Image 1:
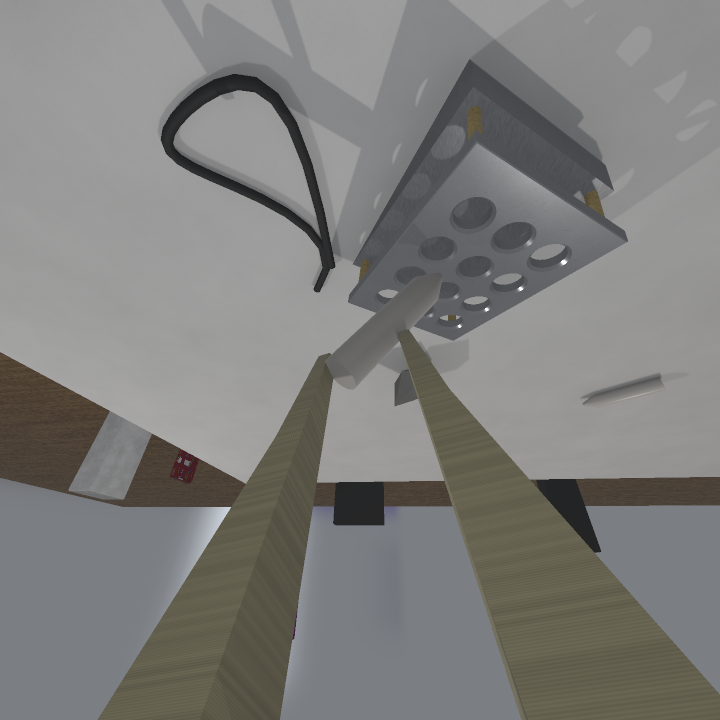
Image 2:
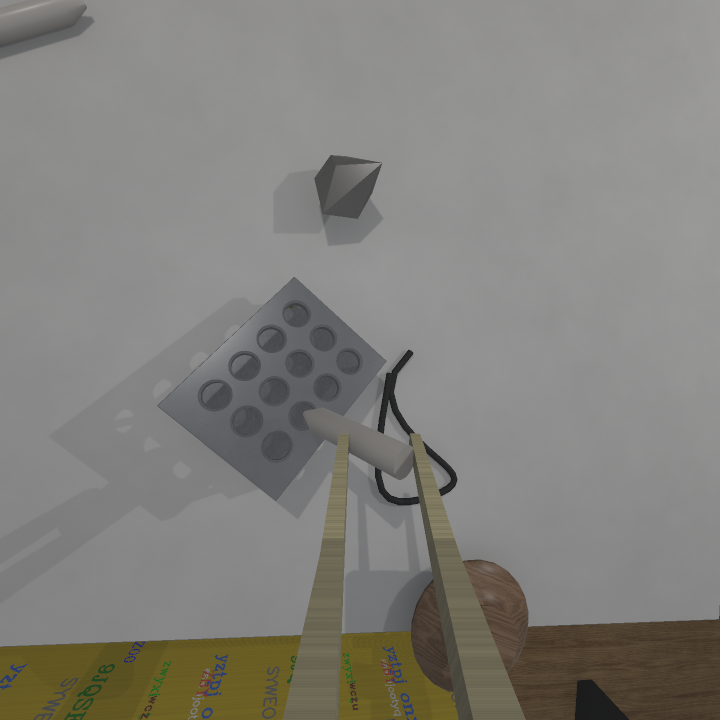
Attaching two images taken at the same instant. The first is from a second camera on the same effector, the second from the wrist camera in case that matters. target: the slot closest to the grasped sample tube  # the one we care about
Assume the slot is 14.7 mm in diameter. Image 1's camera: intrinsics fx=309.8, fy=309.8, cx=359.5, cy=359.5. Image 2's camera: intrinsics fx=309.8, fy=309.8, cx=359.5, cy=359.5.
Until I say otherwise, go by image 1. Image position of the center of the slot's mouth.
(437, 251)

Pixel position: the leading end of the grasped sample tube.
(438, 276)

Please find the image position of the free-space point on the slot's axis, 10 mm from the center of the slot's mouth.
(437, 268)

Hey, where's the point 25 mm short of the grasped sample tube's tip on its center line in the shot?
(407, 307)

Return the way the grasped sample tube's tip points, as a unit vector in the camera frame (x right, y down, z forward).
[0.62, -0.62, 0.47]

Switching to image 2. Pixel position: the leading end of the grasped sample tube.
(305, 413)

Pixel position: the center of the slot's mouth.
(303, 415)

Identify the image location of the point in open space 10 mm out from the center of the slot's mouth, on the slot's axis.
(306, 415)

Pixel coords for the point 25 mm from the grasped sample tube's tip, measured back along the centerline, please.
(336, 428)

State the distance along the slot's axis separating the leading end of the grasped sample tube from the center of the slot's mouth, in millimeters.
14

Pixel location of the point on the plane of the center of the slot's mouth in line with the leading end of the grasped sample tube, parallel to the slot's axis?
(302, 414)

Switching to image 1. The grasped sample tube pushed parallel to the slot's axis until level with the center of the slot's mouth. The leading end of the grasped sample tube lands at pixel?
(439, 252)

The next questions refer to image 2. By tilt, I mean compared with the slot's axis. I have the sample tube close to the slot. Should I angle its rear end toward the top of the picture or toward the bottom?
Top

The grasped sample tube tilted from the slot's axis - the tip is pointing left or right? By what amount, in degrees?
28° left

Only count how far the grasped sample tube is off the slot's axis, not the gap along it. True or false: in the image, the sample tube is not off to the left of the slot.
False

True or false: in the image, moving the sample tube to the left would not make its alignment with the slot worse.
False

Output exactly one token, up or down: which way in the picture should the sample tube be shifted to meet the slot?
down

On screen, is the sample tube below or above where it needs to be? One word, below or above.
above

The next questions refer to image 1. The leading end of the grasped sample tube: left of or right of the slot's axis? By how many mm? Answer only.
1 mm right

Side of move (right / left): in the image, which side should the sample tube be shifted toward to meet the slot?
Left

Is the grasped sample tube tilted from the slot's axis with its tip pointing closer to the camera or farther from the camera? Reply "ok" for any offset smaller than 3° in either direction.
farther

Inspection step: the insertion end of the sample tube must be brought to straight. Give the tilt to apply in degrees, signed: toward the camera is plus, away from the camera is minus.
19°
